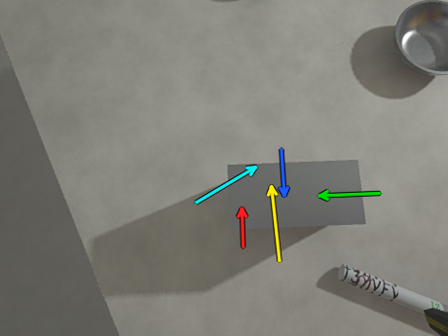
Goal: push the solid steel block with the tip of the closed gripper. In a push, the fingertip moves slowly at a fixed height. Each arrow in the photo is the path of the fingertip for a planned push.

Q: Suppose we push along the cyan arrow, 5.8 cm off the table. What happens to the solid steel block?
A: It slides, and turns clockwise by about 15° (seen from above).
